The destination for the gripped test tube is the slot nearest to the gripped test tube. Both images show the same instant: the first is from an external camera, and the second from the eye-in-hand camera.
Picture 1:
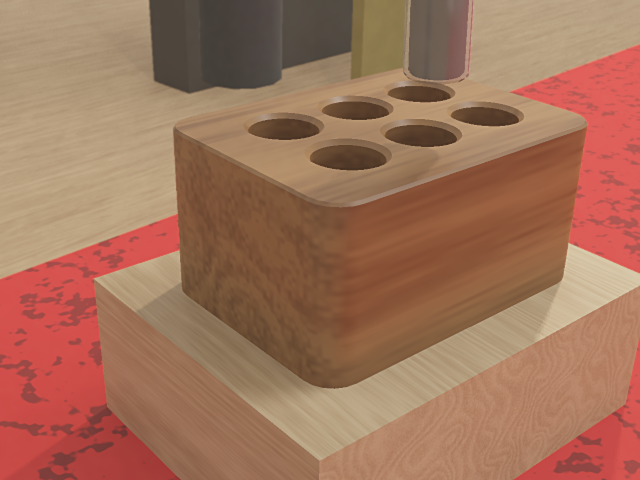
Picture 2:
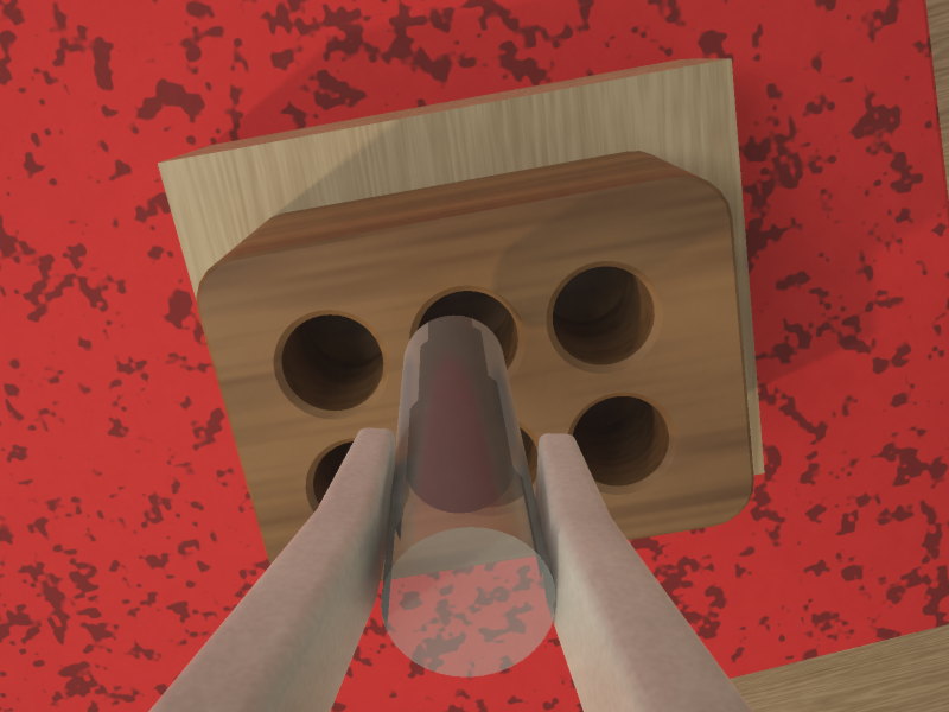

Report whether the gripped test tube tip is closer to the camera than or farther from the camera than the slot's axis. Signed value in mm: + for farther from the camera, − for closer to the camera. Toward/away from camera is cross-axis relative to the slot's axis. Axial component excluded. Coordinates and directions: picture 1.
+0.6
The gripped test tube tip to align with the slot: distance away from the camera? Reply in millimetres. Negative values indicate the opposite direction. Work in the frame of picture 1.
-0.6
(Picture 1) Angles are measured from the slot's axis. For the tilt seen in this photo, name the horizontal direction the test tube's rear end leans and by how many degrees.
Left, 1.8°
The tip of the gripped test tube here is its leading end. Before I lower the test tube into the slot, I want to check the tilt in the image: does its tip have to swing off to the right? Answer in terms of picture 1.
No
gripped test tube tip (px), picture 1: [435, 75]
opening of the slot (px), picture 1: [421, 132]
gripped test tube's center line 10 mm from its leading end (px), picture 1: [437, 41]
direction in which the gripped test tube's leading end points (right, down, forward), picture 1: [0.01, 0.90, 0.44]
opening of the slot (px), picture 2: [467, 342]
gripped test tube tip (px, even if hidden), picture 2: [453, 361]
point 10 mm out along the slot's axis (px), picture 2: [468, 357]
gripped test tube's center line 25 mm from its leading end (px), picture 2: [457, 413]
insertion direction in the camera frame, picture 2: [-0.02, -0.32, 0.95]
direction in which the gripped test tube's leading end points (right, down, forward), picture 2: [-0.05, -0.34, 0.94]
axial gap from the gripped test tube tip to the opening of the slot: 17.0 mm
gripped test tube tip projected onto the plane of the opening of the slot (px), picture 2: [454, 335]
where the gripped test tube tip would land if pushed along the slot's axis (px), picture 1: [431, 132]
